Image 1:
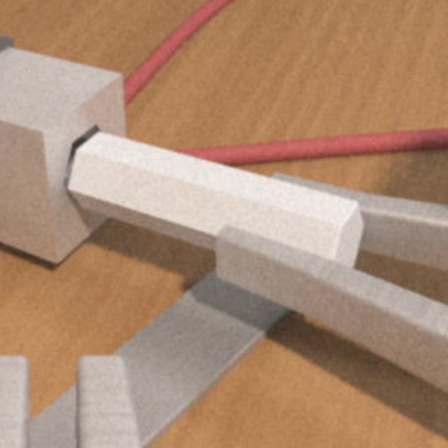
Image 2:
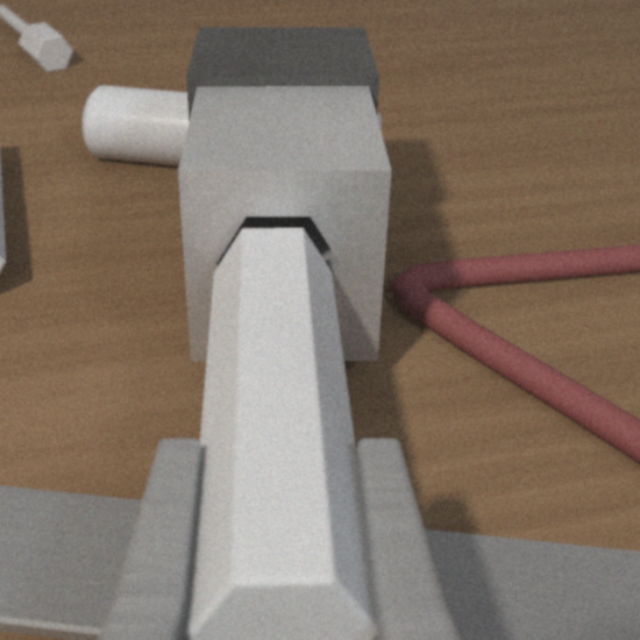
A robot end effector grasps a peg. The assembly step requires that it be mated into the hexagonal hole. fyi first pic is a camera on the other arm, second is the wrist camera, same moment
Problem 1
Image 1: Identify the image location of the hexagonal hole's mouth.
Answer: (87, 164)

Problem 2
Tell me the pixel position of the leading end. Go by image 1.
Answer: (88, 169)

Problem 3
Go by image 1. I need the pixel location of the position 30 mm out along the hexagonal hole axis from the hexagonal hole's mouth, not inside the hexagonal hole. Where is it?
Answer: (182, 193)

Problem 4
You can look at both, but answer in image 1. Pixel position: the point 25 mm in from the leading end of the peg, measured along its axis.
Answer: (168, 193)

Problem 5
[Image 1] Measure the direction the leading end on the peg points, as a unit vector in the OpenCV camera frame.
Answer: [-0.81, -0.21, 0.55]

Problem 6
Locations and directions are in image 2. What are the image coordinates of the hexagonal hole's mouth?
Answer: (278, 263)

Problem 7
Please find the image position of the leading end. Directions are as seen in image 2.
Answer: (272, 270)

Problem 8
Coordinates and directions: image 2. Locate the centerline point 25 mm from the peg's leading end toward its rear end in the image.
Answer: (275, 357)

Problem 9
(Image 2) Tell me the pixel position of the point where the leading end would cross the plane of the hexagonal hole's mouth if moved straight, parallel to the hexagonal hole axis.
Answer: (272, 267)

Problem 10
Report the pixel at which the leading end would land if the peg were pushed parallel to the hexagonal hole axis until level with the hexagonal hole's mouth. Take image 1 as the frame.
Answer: (85, 168)

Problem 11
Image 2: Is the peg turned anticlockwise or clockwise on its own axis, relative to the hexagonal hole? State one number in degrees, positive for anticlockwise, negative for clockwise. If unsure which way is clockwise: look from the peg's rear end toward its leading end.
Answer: 0

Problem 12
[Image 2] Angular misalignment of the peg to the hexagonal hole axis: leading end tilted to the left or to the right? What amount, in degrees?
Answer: 1° left

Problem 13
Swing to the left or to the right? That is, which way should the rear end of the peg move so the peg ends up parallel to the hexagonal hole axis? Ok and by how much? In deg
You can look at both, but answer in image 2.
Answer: 1° left

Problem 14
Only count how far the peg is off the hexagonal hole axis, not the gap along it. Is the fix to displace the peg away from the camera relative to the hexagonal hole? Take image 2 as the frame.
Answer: No

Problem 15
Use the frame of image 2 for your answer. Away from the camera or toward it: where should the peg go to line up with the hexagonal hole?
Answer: Toward it
